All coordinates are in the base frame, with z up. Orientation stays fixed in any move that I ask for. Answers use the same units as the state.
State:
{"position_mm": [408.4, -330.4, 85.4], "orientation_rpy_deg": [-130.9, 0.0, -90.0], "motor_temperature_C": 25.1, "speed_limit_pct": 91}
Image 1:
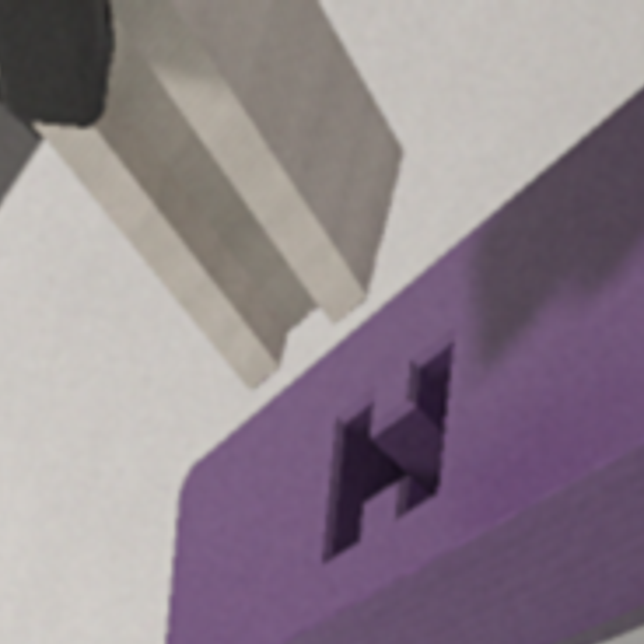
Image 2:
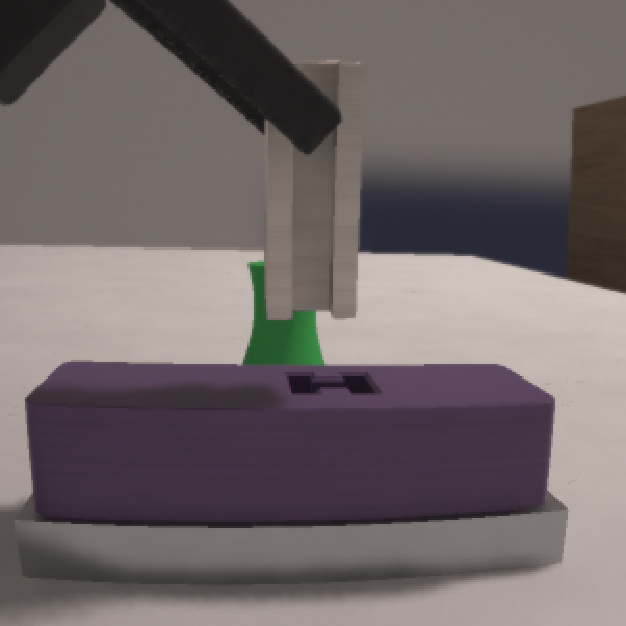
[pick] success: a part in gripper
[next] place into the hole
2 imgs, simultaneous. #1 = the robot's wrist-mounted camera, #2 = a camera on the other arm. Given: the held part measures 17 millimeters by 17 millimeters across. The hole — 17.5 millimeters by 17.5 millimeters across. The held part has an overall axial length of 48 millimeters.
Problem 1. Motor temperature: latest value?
25.1 C
